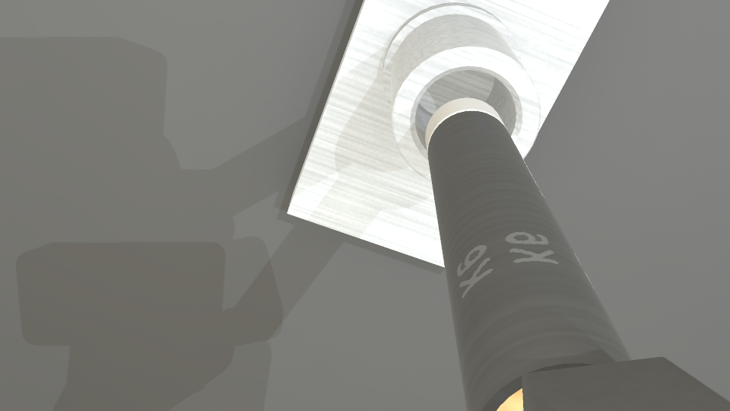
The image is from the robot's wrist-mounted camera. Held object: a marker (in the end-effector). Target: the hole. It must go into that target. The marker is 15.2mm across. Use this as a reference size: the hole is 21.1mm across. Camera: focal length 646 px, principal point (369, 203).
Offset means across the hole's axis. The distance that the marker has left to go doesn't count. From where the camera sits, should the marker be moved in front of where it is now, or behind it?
behind
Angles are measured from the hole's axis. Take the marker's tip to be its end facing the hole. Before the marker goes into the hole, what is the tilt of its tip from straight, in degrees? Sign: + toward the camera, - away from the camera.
-3.6°
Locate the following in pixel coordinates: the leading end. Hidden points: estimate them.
(464, 134)
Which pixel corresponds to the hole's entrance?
(466, 121)
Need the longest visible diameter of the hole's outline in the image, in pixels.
103 px
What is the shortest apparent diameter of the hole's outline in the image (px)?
94 px
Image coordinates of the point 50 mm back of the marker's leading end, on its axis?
(505, 258)
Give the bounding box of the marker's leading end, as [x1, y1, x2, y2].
[430, 101, 498, 166]
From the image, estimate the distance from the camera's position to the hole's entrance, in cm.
13.7 cm
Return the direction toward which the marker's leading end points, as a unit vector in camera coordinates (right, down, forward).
[0.03, -0.40, 0.92]
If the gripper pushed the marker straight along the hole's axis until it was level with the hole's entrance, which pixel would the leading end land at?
(459, 117)
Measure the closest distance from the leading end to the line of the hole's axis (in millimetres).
1.6 mm
